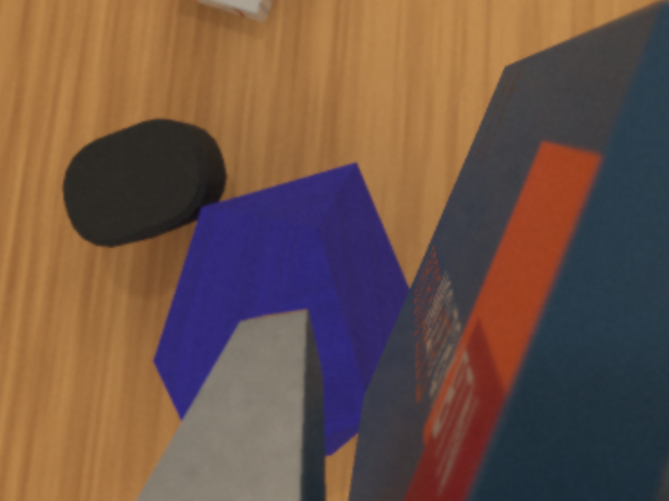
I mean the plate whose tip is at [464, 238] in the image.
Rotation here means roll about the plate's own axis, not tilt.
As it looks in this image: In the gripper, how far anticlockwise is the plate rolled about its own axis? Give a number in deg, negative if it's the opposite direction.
-32
